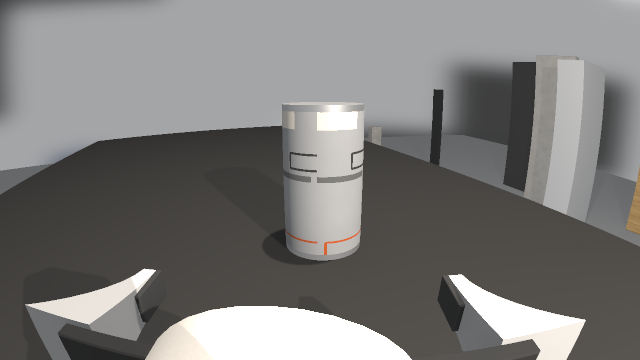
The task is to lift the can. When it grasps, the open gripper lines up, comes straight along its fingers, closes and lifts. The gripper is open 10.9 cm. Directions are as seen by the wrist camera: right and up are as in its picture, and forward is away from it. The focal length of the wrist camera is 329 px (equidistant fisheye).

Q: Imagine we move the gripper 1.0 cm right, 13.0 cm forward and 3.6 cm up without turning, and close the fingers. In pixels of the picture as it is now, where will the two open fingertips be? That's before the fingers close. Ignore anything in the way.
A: (250, 187) and (393, 187)

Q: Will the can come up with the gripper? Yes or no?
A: No

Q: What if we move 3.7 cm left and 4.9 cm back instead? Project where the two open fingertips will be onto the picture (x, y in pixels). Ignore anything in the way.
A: (18, 305) and (361, 359)

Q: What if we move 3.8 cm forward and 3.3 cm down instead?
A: (202, 319) and (409, 324)
